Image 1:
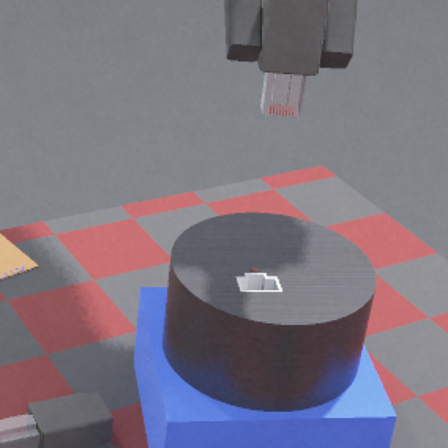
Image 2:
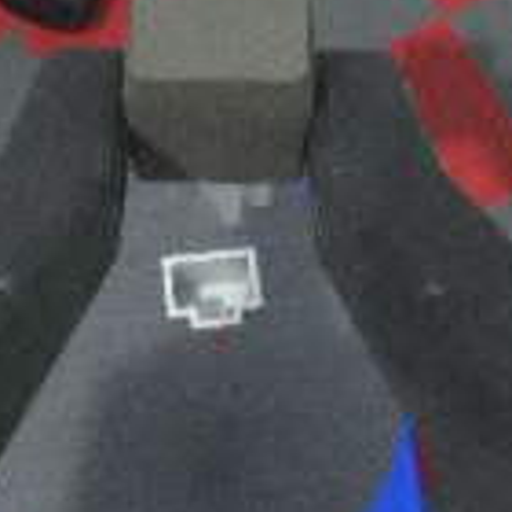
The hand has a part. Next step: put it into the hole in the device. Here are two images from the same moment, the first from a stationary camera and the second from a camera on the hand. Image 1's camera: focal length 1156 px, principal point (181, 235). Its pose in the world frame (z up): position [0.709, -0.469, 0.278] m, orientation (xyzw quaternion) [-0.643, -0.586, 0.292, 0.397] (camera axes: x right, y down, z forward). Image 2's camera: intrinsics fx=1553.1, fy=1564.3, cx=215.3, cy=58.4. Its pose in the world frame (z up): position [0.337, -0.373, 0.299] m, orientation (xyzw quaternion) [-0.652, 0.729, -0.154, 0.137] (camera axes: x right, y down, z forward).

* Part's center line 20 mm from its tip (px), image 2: (218, 112)

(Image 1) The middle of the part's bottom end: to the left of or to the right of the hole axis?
Left

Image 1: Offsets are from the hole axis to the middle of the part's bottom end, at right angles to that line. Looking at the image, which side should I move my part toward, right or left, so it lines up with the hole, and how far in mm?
Right, 2 mm
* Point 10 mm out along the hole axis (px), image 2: (211, 263)
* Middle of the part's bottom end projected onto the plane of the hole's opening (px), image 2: (216, 313)
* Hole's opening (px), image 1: (259, 284)

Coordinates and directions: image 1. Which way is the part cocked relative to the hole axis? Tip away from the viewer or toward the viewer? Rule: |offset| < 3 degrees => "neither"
neither
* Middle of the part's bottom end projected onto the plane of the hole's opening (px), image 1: (255, 276)
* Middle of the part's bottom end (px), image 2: (218, 177)
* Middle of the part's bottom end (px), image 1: (280, 112)
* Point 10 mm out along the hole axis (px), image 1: (262, 258)

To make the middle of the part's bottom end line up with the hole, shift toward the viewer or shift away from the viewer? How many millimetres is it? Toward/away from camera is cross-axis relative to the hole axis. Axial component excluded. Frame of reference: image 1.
Toward, 5 mm

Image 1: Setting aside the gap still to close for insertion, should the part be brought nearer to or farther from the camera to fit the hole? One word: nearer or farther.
nearer
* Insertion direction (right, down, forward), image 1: [-0.09, 0.85, 0.51]

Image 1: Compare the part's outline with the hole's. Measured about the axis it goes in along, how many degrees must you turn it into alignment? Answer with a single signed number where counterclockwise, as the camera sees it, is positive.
+7 degrees
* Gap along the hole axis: 60 mm
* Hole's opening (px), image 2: (211, 282)
